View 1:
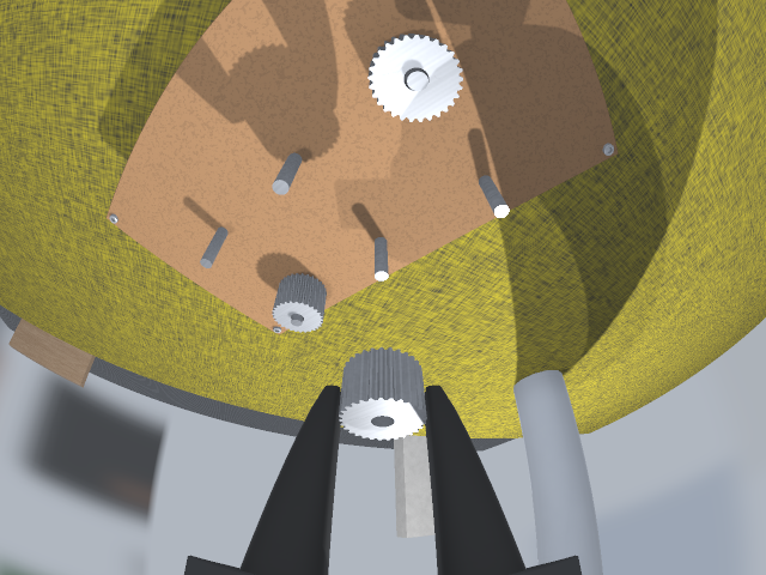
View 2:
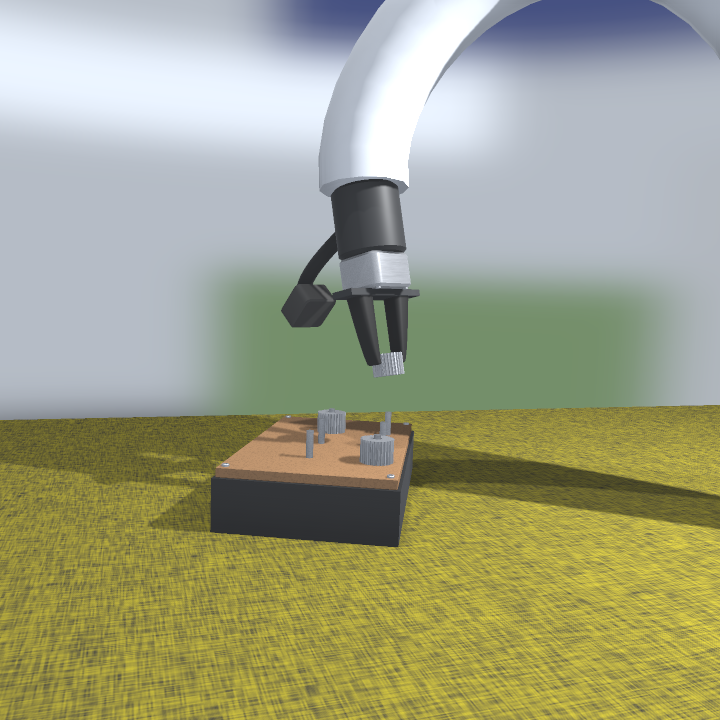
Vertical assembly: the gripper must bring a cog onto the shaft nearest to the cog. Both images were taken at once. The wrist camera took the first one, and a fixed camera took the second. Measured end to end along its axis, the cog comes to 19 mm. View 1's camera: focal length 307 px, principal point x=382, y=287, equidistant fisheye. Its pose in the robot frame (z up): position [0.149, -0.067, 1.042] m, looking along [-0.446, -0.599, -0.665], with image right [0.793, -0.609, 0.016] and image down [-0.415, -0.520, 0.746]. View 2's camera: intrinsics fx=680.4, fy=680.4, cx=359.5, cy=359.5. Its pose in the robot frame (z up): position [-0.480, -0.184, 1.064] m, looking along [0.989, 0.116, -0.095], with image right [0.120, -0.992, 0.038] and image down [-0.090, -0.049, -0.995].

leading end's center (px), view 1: x=382, y=373
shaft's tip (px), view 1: x=381, y=276
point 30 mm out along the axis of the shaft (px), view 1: x=382, y=339
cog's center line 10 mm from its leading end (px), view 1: x=382, y=398
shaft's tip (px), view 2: x=383, y=422
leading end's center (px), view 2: x=389, y=375
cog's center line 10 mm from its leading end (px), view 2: x=387, y=363
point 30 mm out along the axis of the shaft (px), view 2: x=384, y=387
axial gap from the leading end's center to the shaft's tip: 40.9 mm
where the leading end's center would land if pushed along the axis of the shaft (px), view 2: x=387, y=423
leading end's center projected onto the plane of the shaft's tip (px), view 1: x=381, y=283
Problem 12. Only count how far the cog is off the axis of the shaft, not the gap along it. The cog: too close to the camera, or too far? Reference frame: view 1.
Too far
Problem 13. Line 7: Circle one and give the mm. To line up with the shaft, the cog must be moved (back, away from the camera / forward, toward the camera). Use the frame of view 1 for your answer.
Forward, toward the camera, 4.4 mm
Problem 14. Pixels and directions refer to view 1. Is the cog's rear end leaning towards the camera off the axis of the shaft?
yes
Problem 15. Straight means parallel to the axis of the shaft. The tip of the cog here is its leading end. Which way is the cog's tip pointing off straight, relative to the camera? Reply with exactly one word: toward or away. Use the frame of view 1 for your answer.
away
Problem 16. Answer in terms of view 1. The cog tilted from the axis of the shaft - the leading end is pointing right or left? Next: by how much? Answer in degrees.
1 degree right
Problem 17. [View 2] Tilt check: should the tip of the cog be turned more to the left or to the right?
left
